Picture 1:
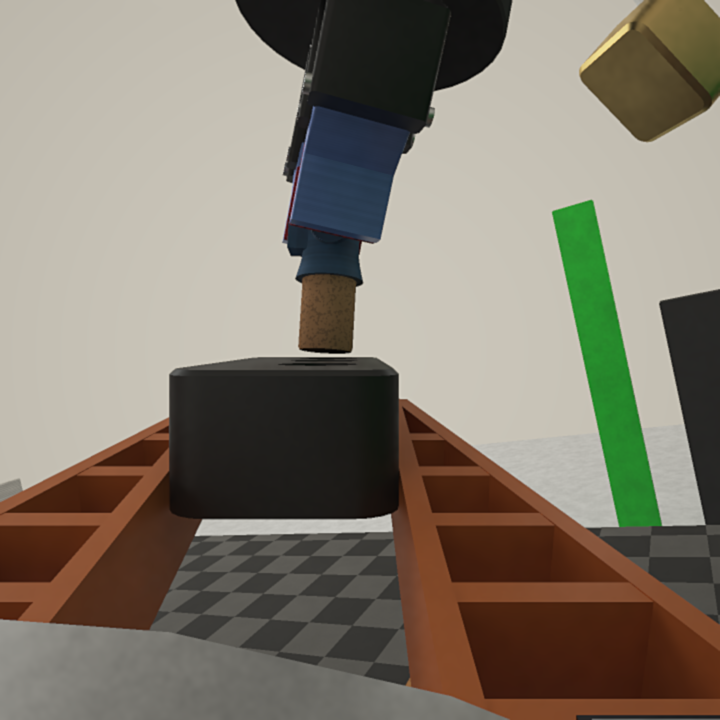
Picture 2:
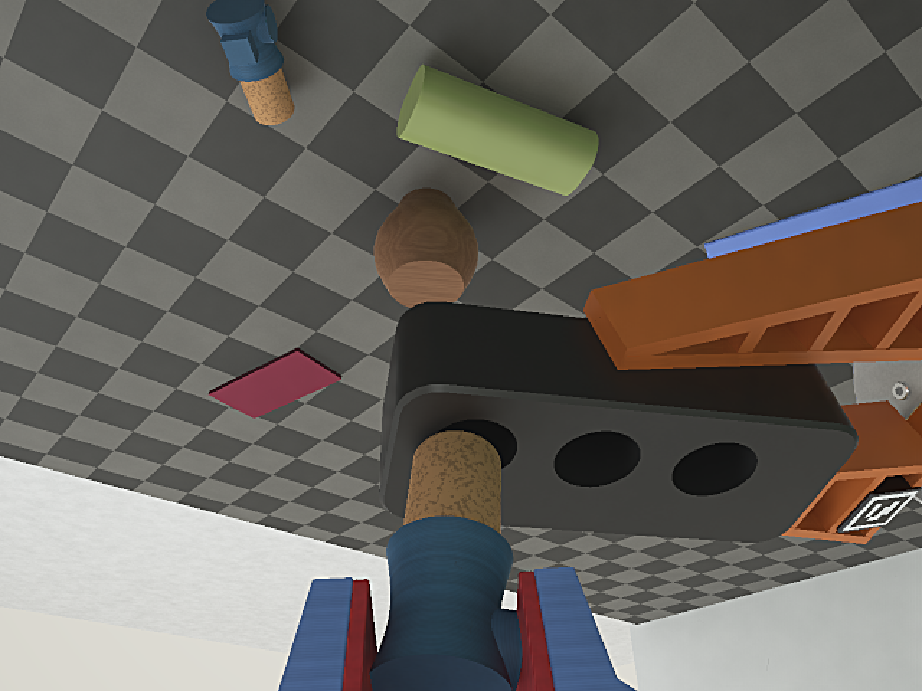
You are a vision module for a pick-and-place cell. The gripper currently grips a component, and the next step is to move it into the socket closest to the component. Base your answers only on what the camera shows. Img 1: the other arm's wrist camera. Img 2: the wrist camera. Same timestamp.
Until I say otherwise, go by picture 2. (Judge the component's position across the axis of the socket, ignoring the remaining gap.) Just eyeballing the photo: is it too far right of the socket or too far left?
It's too far left.
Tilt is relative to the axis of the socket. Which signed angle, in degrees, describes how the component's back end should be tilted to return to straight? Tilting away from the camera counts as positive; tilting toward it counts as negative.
+5°
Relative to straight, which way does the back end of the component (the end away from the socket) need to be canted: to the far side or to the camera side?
Far side
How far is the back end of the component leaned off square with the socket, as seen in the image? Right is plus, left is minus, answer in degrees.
-6°
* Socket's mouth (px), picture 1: (328, 358)
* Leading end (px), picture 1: (325, 351)
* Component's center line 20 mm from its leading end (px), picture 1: (329, 280)
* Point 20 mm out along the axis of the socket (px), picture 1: (328, 284)
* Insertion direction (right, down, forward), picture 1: [0.00, 1.00, 0.01]
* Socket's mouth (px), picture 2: (472, 449)
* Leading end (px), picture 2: (457, 460)
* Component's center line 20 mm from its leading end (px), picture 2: (449, 558)
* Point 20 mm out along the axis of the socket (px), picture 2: (481, 550)
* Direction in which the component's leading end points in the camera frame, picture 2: [0.06, -0.61, 0.79]
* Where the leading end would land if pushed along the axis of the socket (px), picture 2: (456, 452)
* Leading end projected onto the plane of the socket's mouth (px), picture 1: (325, 357)
